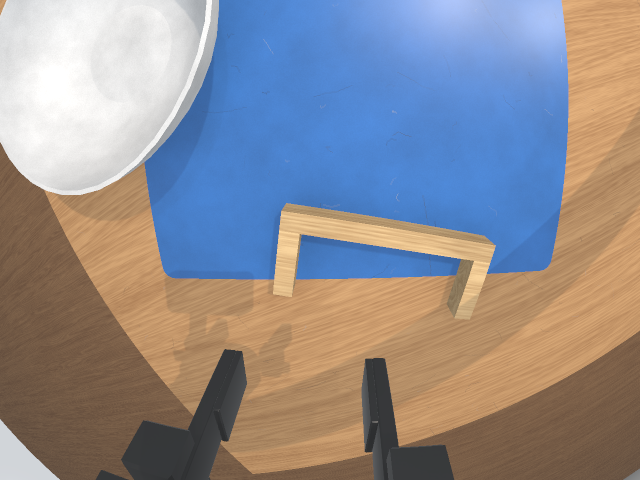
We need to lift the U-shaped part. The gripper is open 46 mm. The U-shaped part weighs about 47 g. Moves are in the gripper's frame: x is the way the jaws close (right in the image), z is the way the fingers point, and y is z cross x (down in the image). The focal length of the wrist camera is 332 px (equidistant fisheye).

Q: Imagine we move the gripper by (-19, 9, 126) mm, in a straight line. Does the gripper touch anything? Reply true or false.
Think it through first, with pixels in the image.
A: Path of the gripper's tip: (303, 372) to (294, 261)
Height above the table: 136 mm to 9 mm
Nothing is in the way.
Answer: false
